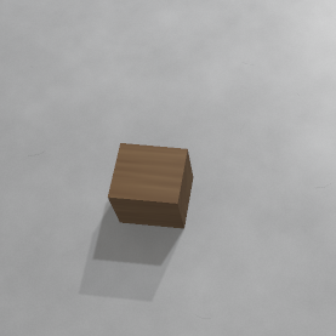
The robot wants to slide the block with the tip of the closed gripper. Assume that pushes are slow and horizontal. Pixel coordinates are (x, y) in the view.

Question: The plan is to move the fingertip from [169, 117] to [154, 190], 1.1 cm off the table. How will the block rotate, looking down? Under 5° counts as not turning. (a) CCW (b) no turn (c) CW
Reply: b
